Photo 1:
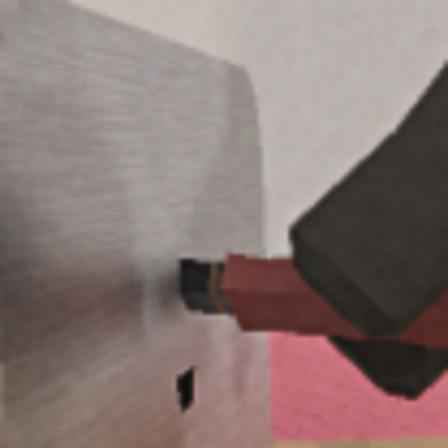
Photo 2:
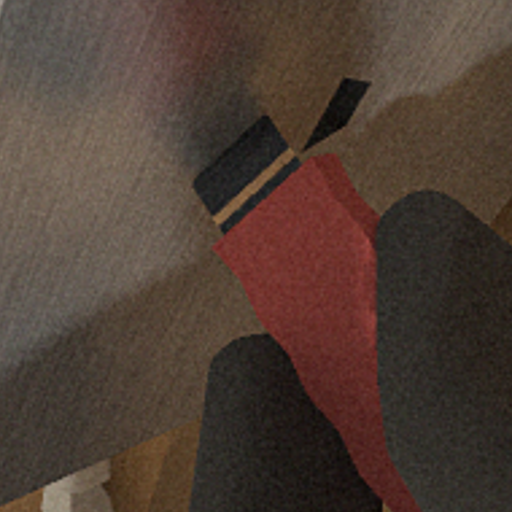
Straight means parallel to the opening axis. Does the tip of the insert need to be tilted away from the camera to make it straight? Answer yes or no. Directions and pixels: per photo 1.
no
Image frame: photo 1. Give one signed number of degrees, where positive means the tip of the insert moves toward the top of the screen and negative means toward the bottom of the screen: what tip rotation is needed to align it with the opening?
-5.6
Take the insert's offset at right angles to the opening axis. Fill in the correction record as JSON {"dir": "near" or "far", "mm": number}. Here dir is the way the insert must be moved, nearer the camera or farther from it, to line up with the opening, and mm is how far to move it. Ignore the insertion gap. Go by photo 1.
{"dir": "far", "mm": 1}
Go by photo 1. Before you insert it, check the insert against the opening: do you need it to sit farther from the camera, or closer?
Farther
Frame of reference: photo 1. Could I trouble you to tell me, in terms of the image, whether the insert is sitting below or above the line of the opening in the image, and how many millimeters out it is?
Above, 12 mm
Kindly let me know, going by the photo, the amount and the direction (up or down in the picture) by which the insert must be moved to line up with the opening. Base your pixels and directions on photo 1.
Down, 12 mm
